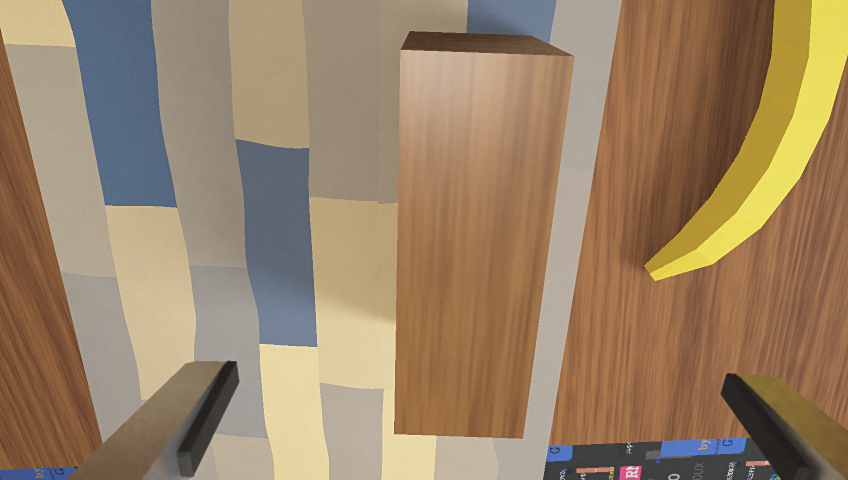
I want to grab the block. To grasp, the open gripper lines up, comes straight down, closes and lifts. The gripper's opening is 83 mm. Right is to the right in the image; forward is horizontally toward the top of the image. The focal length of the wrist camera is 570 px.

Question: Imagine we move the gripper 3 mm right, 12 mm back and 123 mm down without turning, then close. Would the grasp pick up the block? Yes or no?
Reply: Yes

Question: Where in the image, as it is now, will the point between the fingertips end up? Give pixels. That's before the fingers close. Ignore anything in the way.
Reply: [461, 198]

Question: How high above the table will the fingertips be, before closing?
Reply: 45 mm
